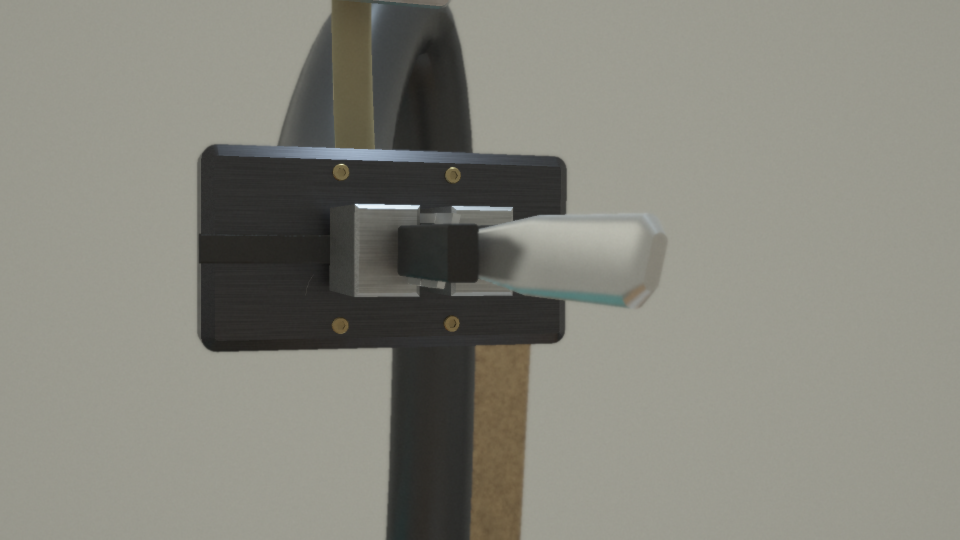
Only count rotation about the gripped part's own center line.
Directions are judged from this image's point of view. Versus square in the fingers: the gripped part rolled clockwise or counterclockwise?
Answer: clockwise
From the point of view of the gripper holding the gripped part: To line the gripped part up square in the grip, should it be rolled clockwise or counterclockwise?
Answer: clockwise
